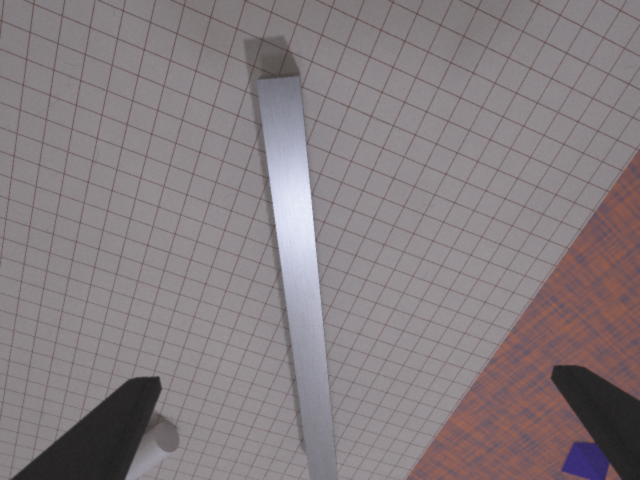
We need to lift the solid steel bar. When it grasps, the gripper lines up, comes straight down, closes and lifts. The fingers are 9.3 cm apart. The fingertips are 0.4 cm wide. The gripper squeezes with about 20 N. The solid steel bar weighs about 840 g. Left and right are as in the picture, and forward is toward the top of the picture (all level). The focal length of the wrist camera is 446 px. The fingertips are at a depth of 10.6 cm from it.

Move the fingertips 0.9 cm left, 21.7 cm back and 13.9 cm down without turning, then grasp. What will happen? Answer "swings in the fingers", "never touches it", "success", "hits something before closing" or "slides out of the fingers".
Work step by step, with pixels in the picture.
Open fingertips: [250, 478] and [378, 474]
Their height above the table: 0.8 cm
Way in: clear.
Between the pads: nothing. They close 0.6 cm to the side of it.
Answer: never touches it

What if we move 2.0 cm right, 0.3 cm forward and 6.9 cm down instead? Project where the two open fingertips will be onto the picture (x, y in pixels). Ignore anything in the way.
[268, 245] and [513, 239]

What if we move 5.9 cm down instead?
[211, 264] and [469, 257]
